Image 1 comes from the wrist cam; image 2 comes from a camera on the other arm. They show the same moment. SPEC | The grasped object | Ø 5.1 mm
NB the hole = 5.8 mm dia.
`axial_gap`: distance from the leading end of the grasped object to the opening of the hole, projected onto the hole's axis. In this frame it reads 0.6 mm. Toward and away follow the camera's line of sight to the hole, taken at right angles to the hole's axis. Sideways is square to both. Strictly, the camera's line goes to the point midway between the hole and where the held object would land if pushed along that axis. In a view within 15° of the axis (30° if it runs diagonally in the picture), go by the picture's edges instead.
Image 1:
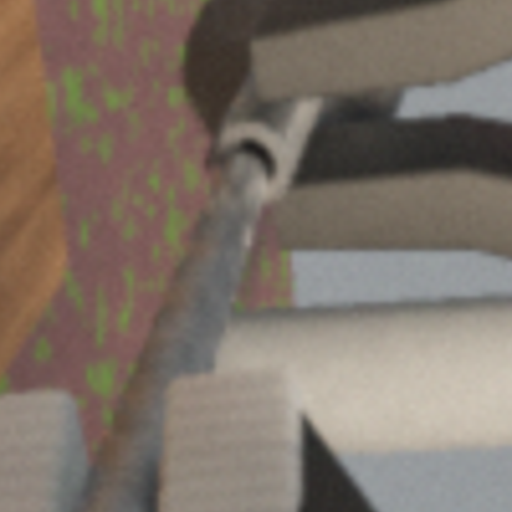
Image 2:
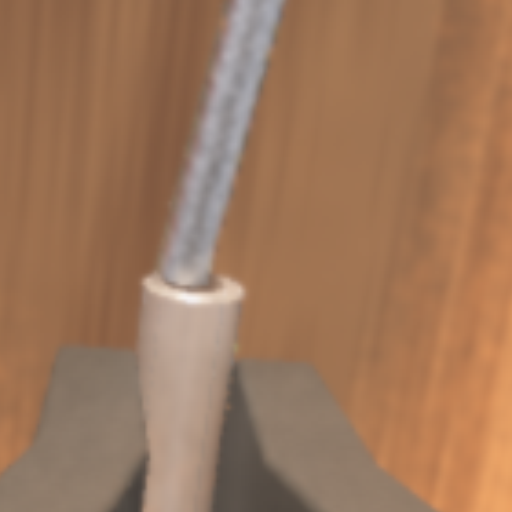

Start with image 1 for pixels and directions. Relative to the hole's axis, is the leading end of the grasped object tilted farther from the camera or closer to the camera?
Farther
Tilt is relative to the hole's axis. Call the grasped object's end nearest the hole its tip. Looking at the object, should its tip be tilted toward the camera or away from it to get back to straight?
toward
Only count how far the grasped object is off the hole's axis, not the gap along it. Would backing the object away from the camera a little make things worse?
Yes
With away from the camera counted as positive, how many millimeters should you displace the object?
-1.4 mm
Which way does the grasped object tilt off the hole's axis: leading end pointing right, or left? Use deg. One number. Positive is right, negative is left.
-1.1
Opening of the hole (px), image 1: [248, 165]
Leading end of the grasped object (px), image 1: [242, 178]
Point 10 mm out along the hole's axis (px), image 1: [234, 194]
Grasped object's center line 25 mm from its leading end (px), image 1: [226, 222]
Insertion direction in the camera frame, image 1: [0.11, -0.28, 0.95]
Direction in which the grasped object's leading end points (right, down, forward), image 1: [0.03, -0.15, 0.99]
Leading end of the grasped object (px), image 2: [181, 274]
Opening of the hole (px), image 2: [194, 283]
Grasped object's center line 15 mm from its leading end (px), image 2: [223, 117]
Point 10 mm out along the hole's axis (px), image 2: [207, 175]
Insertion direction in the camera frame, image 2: [-0.06, 0.92, 0.39]
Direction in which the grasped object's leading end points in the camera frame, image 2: [-0.18, 0.86, 0.48]
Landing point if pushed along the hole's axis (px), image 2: [180, 280]
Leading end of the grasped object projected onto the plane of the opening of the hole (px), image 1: [243, 176]
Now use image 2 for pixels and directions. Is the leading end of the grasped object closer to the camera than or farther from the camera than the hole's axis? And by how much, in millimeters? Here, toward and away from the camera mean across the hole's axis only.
0.5 mm farther
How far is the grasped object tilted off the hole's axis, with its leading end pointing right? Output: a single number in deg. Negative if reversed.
-7.7
